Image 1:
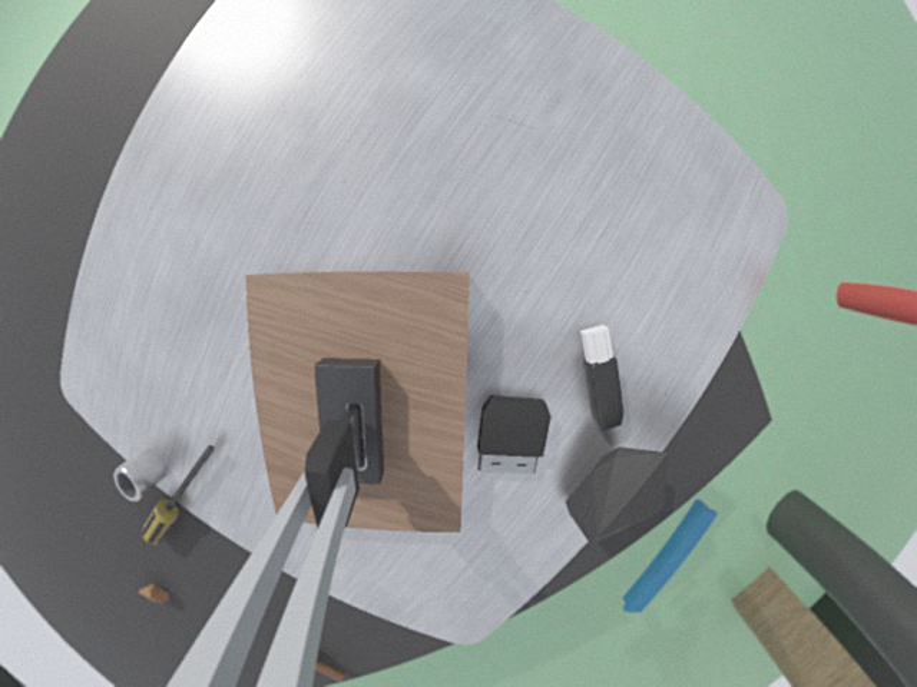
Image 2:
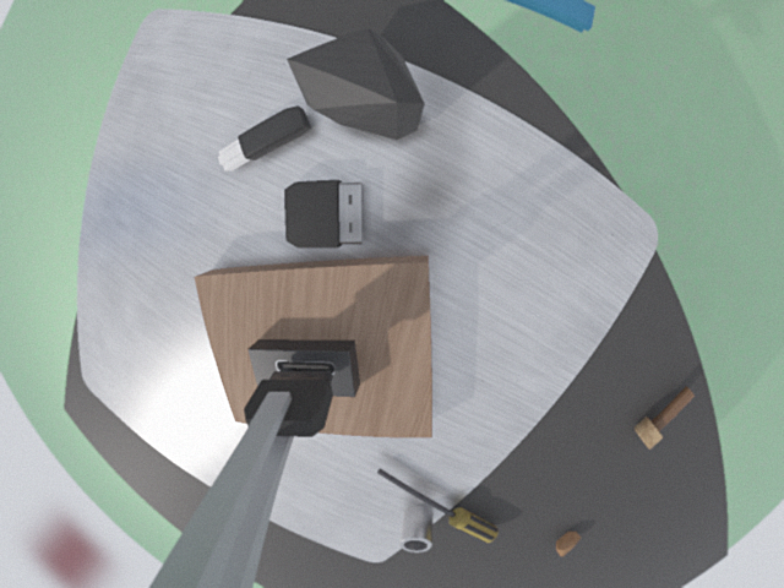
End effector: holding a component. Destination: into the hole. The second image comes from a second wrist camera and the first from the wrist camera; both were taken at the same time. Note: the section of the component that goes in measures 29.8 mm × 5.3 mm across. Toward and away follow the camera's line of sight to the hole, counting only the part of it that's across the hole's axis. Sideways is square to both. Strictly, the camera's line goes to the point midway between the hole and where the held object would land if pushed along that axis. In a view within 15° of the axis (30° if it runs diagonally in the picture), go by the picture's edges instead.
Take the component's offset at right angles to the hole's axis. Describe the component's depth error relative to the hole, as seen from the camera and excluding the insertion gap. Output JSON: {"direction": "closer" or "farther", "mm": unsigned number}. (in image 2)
{"direction": "farther", "mm": 1.3}
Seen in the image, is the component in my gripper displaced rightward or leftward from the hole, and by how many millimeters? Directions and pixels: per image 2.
Rightward, 1.2 mm
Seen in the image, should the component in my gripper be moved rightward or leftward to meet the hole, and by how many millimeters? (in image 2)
Leftward, 1.2 mm
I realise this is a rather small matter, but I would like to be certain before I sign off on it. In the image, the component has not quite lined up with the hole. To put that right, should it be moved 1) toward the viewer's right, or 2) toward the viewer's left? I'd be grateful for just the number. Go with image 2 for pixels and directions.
2
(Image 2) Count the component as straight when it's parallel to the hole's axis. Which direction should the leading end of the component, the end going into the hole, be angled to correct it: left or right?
right
